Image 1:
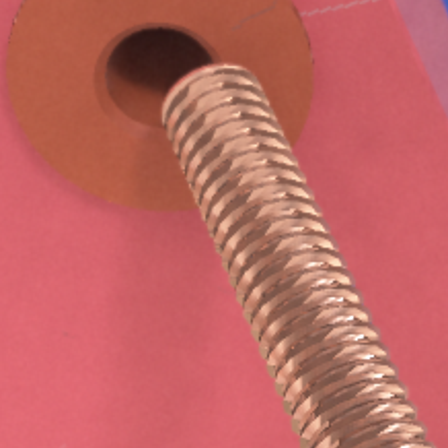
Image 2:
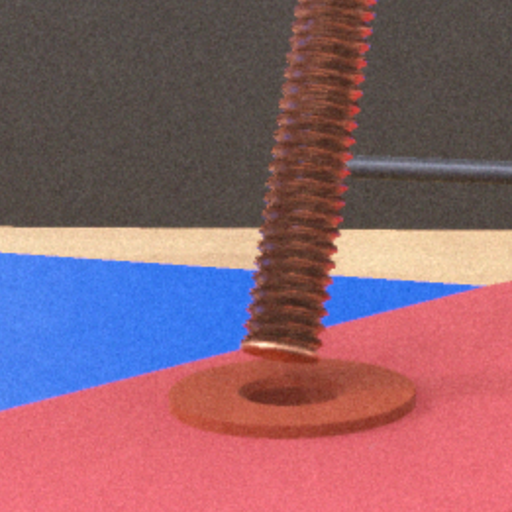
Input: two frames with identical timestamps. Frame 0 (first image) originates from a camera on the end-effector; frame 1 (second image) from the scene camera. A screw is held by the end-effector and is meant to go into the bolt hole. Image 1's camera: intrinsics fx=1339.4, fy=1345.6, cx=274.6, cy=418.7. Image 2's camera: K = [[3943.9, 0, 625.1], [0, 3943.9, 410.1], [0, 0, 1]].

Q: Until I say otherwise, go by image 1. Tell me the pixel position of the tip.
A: (209, 99)

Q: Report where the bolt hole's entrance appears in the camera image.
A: (160, 84)

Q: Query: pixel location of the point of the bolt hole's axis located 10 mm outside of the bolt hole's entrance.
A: (155, 158)

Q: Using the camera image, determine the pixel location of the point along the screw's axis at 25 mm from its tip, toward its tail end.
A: (333, 372)

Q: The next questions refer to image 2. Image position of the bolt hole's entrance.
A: (292, 390)

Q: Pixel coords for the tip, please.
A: (280, 356)

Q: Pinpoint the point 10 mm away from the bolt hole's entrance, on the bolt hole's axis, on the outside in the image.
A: (289, 287)

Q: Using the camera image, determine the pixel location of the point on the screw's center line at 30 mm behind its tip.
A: (328, 49)

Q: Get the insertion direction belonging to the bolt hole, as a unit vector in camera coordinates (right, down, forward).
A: [0.00, 0.96, 0.28]

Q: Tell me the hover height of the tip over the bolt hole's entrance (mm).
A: 2.4 mm

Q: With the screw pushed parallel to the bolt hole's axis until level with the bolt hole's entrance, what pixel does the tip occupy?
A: (280, 380)

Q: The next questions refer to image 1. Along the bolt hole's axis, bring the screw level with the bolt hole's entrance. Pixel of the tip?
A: (209, 83)

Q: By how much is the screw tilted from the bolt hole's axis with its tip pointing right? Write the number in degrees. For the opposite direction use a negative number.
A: -21

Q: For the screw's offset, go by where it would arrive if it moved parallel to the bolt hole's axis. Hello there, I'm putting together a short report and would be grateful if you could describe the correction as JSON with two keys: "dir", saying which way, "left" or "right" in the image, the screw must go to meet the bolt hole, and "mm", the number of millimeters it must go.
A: {"dir": "left", "mm": 3.7}

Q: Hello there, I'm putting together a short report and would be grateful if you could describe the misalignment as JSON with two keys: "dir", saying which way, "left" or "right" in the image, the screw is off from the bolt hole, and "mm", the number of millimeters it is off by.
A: {"dir": "right", "mm": 3.7}

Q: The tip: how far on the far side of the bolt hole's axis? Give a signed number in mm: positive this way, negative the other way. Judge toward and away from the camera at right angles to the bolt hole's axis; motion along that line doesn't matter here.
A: -0.4

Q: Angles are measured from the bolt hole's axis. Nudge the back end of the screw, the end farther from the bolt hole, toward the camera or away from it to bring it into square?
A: Toward the camera

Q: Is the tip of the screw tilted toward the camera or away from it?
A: toward

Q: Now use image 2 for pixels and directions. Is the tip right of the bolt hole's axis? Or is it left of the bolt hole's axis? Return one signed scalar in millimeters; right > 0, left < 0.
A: -1.1

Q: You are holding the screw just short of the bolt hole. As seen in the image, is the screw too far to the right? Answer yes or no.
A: No
